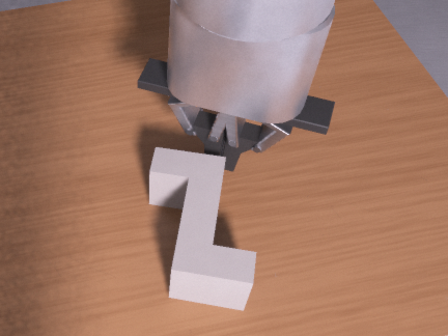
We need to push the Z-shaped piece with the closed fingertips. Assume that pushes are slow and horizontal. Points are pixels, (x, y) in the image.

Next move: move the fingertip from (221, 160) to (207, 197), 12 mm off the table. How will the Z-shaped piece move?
It slides along with almost no turn.
